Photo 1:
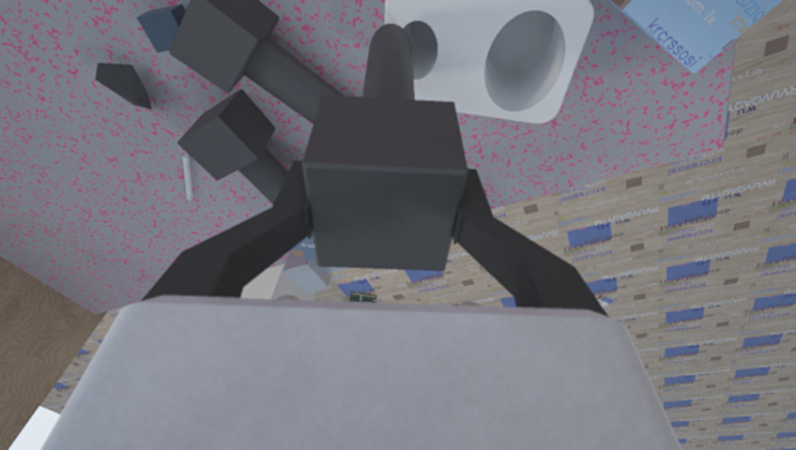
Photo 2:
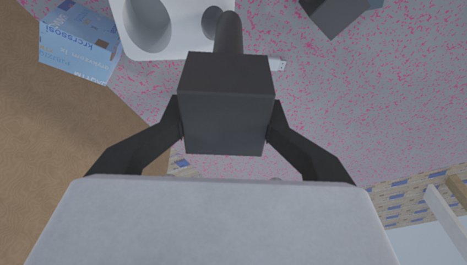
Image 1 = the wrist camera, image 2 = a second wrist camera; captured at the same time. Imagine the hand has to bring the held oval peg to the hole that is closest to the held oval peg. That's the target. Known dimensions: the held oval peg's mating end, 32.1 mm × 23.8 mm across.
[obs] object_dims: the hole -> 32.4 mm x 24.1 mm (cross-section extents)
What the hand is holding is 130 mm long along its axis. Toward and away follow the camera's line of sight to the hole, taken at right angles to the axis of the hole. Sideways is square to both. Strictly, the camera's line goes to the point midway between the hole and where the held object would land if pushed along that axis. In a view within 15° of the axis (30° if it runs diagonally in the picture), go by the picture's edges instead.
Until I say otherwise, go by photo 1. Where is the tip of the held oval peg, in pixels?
[390, 54]

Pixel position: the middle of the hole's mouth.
[416, 51]

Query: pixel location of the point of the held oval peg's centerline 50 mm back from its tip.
[388, 99]

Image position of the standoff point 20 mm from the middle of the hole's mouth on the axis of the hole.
[410, 65]

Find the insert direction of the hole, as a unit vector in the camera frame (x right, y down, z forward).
[0.18, -0.67, 0.72]

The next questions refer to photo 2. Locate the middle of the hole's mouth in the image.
[213, 24]

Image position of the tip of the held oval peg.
[229, 28]

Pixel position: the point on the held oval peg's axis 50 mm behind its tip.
[228, 54]

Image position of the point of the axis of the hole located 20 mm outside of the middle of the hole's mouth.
[216, 33]

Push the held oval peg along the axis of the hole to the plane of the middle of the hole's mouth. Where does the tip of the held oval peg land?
[227, 24]

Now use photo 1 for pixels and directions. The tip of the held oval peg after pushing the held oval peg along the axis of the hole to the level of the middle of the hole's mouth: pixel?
[394, 48]

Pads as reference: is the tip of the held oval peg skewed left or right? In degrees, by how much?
0 deg

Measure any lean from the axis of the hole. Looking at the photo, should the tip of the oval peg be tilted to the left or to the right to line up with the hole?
To the right.

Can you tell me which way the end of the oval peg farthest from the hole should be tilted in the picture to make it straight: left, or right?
Left

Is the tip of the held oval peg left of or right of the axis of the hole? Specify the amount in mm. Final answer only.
Left, 12.1 mm

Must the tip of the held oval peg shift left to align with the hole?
No

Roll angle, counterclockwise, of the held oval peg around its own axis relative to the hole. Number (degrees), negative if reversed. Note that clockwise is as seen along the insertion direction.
0

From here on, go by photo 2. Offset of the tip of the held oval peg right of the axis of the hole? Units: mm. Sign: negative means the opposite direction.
+12.0

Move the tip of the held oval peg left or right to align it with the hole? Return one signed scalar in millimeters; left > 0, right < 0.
+12.0

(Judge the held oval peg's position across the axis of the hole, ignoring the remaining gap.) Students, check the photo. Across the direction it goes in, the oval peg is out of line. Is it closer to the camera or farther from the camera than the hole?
Farther

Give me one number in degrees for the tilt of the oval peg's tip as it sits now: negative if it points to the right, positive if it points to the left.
-9°

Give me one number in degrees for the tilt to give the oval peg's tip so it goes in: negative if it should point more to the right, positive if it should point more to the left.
+9°
